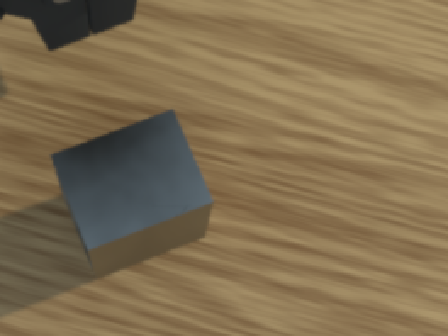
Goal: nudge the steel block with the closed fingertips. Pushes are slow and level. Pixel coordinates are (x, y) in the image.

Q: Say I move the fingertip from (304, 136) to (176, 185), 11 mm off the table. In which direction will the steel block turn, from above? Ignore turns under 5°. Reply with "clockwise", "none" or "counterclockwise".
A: none
